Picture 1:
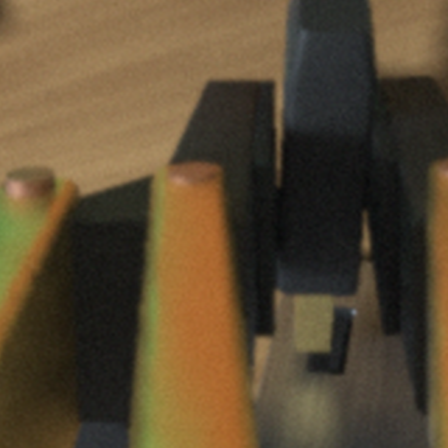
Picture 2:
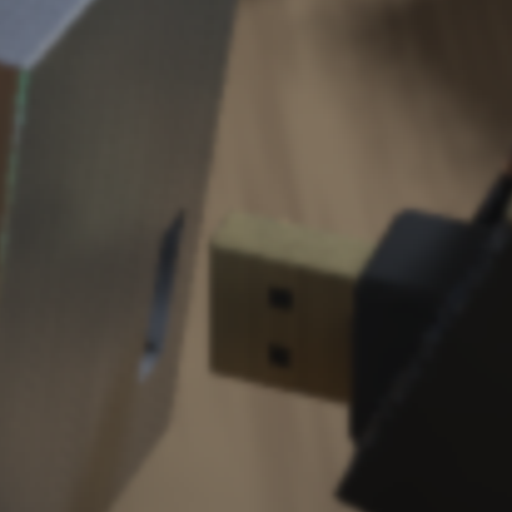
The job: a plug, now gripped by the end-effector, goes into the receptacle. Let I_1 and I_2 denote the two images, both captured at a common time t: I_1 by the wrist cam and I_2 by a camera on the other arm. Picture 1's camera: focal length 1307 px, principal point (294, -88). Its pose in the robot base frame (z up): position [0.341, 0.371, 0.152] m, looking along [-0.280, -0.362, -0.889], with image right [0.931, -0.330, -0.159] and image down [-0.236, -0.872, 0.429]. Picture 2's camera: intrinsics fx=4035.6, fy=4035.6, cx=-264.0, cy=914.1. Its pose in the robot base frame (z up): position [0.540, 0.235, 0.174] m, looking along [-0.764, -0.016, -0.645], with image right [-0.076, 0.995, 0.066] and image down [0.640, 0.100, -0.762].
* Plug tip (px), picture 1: (312, 316)
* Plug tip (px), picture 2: (218, 292)
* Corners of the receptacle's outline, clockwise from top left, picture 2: (186, 204), (163, 352), (139, 384), (162, 235)
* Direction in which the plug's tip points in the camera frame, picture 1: [-0.04, 0.85, 0.52]
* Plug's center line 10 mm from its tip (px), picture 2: (347, 322)
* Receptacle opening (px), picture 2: (162, 294)
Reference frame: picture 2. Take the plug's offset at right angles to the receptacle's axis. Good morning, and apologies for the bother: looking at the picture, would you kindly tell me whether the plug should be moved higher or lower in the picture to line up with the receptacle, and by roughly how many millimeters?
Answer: Lower, by 1.3 mm
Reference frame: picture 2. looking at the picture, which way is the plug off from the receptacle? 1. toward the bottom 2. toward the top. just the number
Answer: 2
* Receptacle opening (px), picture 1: (331, 338)
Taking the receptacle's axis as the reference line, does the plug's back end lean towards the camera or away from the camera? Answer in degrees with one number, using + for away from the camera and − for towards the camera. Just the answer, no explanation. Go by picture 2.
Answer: -5
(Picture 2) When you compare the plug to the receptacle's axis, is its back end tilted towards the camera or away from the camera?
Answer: Towards
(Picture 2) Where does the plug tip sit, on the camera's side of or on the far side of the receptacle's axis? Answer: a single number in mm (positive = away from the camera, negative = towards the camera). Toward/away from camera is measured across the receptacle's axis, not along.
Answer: 2.4
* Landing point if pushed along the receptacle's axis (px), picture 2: (175, 279)
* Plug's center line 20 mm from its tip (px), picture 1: (319, 205)
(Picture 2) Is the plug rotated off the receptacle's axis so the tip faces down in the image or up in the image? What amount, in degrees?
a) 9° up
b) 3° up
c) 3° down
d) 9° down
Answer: c
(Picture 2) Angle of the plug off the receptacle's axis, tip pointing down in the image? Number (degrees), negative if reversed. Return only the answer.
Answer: 3
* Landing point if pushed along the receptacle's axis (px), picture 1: (311, 335)
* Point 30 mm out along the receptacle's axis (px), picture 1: (338, 154)
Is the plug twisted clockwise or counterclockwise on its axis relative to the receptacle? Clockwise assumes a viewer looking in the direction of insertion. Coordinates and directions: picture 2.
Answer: Counterclockwise
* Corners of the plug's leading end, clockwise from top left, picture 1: (294, 281), (327, 282), (330, 353), (295, 352)
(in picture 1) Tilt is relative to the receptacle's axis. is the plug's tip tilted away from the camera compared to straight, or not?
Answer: yes
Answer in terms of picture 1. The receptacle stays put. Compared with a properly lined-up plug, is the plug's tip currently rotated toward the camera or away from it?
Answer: The tip is rotated 5° away from the camera.
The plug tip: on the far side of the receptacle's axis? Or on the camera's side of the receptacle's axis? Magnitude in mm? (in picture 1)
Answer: 0.5 mm to the far side
